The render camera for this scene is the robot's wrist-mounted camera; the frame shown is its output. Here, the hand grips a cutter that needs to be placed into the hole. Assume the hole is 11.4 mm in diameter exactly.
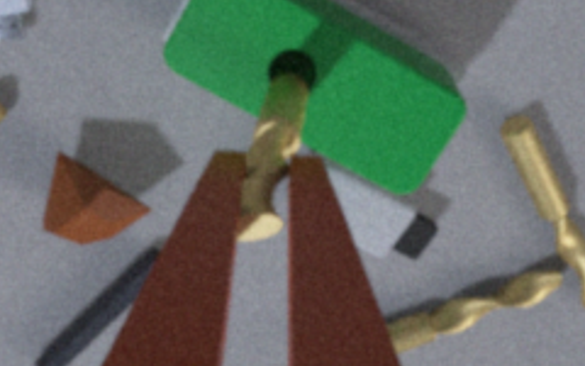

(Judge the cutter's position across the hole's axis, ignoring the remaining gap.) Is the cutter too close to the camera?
No.
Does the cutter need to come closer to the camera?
Yes.
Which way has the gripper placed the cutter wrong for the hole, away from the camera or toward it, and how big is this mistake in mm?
Away from the camera, 4.6 mm.
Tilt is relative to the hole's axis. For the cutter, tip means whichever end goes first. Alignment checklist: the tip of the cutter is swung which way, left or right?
right
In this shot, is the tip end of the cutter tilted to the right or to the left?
It's tilted to the right.
